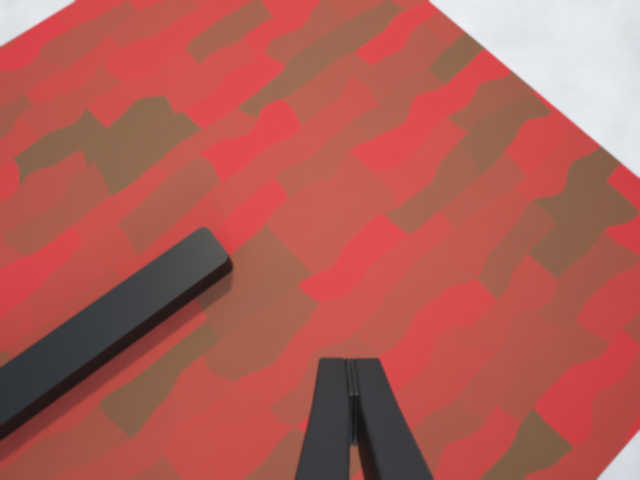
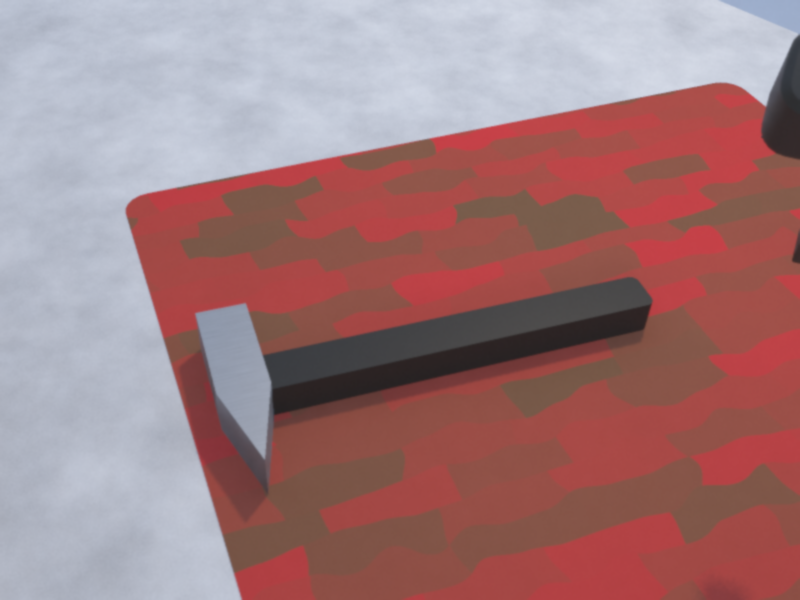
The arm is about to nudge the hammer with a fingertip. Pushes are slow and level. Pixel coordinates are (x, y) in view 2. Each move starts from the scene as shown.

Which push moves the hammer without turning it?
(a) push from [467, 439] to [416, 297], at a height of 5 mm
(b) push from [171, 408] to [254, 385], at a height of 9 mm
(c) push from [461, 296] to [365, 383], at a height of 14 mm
(b)

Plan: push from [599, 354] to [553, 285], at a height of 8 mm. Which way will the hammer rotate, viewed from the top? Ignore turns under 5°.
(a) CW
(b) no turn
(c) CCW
c

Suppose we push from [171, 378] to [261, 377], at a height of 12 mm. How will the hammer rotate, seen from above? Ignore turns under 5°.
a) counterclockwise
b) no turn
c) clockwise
b

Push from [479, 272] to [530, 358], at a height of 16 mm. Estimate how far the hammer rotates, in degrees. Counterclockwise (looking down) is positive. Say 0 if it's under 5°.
-20

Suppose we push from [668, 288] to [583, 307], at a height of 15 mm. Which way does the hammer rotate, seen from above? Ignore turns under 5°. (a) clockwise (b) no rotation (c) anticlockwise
b
